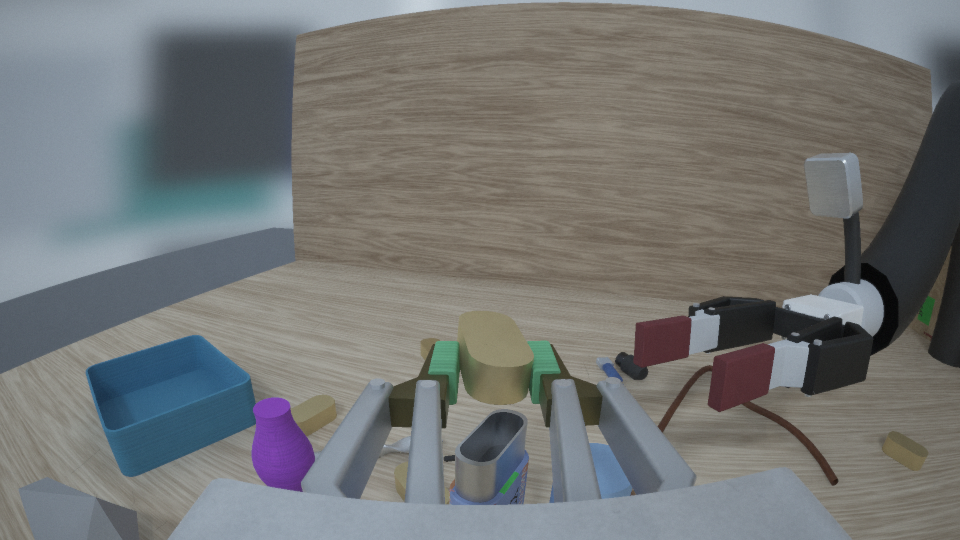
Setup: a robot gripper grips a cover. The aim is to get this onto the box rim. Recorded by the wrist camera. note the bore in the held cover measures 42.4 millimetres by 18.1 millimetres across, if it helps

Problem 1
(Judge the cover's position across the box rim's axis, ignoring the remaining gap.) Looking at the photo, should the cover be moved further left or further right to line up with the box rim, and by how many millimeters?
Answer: Further right, 2.7 mm

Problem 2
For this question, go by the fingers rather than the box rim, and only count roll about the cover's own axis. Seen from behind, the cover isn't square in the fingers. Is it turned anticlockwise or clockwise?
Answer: anticlockwise

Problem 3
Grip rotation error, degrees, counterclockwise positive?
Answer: +9.4°

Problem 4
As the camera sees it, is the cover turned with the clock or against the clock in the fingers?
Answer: against

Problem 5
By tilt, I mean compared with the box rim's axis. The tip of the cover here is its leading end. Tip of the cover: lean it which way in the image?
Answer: Right

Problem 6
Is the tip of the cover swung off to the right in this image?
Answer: No.

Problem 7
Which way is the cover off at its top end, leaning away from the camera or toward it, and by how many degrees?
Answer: Toward the camera, 1.6°

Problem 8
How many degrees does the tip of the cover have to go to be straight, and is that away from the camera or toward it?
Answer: 1.6°, toward the camera

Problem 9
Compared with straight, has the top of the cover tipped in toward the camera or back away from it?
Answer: It has tipped 1.6 degrees in toward the camera.

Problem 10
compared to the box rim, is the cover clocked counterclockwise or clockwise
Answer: counterclockwise

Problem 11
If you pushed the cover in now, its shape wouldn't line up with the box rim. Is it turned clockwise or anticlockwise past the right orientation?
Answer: It's turned anticlockwise past it.
